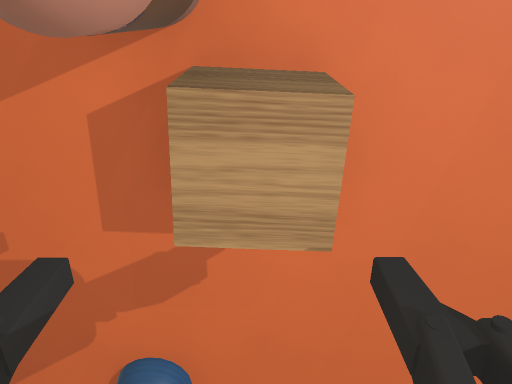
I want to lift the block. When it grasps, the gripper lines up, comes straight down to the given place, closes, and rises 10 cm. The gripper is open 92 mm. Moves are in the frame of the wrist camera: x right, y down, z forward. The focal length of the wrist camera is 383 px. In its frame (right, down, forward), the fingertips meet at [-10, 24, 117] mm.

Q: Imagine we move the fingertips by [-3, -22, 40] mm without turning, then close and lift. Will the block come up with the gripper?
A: Yes.

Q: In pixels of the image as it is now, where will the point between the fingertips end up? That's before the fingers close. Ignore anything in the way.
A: [222, 196]
